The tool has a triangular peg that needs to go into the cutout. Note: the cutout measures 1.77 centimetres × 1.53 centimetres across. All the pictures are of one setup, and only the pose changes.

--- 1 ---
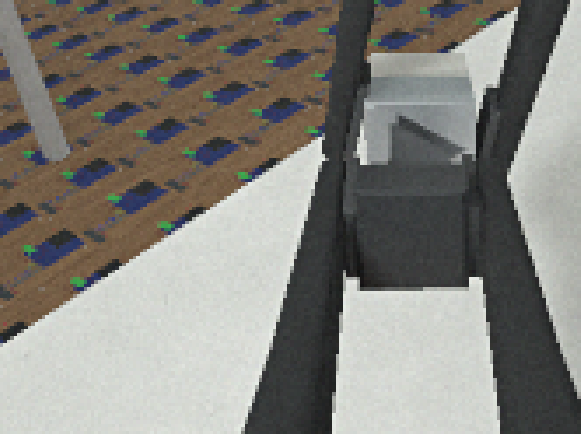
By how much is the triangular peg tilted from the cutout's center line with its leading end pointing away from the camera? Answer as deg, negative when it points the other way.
-0.5
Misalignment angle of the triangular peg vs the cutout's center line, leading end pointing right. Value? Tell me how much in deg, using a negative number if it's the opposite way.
0.0
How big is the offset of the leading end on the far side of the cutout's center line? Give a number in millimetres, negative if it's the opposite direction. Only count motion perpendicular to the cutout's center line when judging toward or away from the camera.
-0.8
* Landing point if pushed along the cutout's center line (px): (410, 147)
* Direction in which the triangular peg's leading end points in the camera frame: [0.01, -0.27, 0.96]
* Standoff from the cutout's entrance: 3.5 mm

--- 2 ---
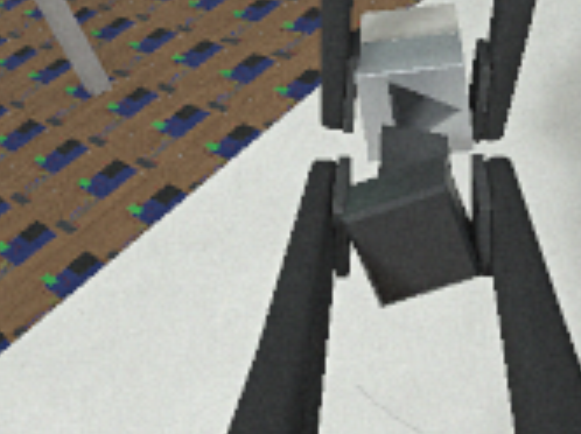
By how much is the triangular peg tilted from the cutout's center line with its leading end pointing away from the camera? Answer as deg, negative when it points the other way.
2.1
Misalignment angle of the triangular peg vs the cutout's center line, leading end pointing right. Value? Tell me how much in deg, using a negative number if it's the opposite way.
0.0
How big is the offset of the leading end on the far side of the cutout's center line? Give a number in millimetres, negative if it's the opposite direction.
3.2
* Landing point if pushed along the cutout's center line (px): (410, 127)
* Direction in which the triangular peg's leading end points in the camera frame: [0.01, -0.33, 0.94]
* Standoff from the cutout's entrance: 9.7 mm

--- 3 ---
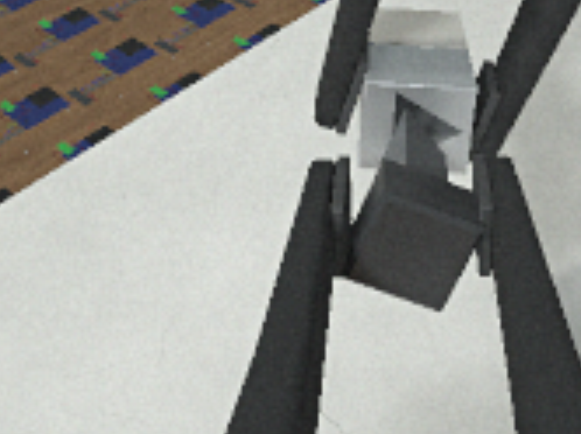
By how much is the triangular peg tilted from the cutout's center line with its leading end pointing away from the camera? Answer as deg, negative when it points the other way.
2.1
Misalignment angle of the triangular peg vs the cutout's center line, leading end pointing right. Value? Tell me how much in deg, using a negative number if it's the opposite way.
1.9
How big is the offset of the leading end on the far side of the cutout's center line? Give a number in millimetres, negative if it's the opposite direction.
1.0
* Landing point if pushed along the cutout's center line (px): (410, 134)
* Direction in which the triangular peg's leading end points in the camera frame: [0.01, -0.39, 0.92]
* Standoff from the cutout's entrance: 3.1 mm

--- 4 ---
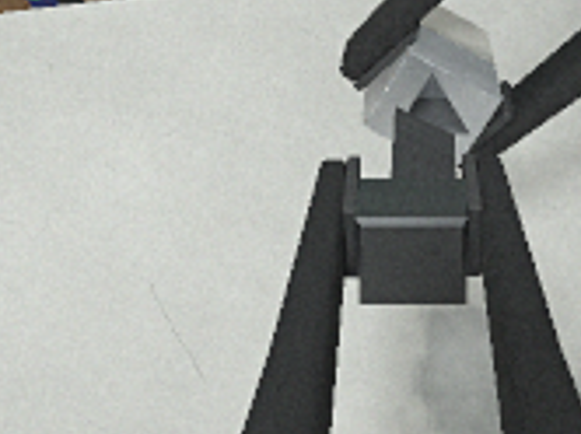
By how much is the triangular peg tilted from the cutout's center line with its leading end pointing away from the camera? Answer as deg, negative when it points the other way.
-4.8
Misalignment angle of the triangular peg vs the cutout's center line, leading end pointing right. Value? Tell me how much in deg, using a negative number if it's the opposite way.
1.8
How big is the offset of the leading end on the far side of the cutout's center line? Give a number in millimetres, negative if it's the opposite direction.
-1.5
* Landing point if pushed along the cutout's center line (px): (414, 108)
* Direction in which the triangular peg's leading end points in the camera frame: [0.04, -0.47, 0.88]
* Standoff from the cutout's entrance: 12.5 mm

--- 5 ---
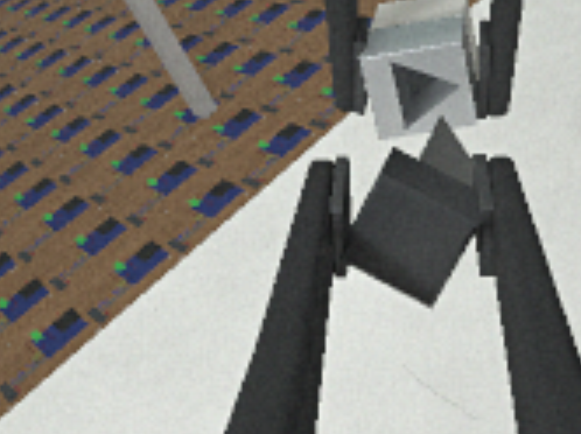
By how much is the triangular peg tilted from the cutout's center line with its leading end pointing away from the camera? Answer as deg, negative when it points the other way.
2.3
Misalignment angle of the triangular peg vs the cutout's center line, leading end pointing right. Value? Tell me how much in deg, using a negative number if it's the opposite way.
6.8
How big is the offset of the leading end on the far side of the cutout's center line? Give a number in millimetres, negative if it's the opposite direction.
2.9
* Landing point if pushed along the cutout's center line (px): (448, 108)
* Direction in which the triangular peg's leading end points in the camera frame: [0.21, -0.29, 0.93]
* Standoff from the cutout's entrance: 22.4 mm

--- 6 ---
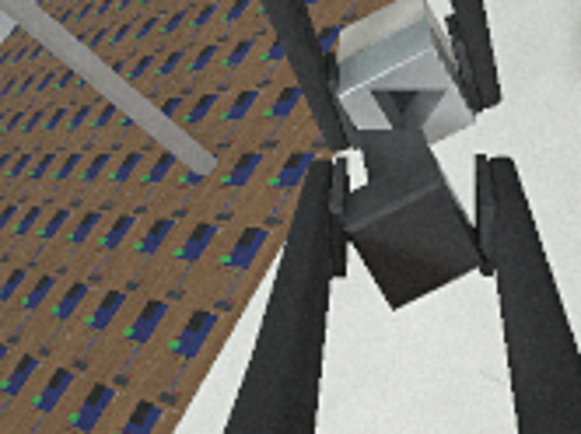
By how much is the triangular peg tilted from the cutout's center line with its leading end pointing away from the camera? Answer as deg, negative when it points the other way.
1.9
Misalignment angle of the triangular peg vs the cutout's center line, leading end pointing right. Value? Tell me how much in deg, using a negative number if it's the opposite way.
-4.9
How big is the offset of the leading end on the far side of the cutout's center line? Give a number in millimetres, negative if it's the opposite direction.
2.5
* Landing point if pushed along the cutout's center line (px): (386, 122)
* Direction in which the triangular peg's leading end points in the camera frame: [-0.12, -0.32, 0.94]
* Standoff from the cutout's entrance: 12.6 mm

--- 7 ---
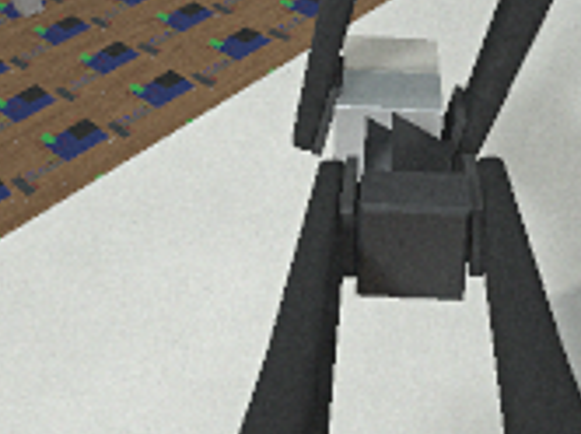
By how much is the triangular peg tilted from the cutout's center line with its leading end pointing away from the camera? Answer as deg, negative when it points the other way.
0.4
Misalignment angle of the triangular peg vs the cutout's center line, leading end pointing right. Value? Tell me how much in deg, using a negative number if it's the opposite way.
-0.2
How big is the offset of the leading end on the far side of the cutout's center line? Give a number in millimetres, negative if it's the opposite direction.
-7.9
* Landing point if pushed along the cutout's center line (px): (409, 120)
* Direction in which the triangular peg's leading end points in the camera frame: [0.01, -0.38, 0.92]
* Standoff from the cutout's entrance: 10.5 mm

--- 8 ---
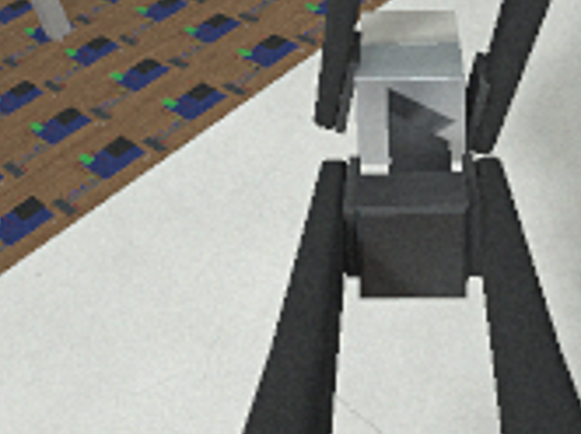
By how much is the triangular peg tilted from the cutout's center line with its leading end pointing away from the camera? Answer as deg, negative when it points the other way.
0.0
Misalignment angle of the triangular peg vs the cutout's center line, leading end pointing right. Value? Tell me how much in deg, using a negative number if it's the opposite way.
0.0
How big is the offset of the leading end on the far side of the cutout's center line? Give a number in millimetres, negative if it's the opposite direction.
0.0
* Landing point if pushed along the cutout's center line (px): (410, 122)
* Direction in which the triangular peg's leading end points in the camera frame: [0.01, -0.39, 0.92]
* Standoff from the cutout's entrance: 9.0 mm
